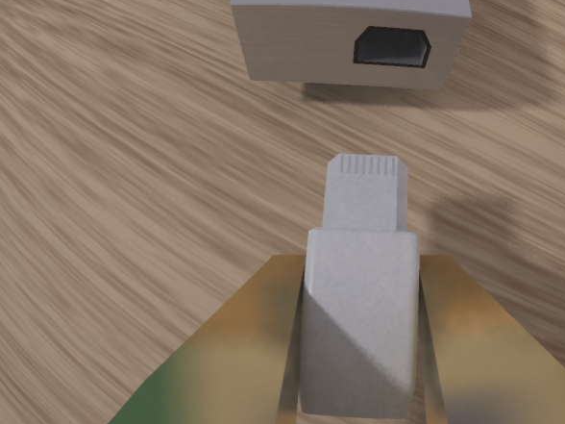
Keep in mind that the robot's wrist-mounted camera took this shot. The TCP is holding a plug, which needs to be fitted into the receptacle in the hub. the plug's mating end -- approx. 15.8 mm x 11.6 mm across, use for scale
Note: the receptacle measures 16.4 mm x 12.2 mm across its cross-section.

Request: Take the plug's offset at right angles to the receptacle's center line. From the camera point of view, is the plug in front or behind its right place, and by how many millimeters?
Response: In front, 2.3 mm
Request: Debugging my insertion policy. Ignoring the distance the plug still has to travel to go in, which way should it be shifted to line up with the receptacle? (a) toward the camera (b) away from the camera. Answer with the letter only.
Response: b
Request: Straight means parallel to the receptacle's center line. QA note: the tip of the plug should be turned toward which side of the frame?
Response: Left
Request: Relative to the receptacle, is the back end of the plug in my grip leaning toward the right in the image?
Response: No
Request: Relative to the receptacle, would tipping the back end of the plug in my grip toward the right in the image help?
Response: Yes
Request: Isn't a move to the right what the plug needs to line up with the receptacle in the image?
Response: Yes
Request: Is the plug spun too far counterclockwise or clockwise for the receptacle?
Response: Counterclockwise
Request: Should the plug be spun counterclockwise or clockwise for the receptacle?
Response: Clockwise
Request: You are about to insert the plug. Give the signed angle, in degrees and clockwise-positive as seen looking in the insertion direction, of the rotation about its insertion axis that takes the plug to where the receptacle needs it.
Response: +3.7°
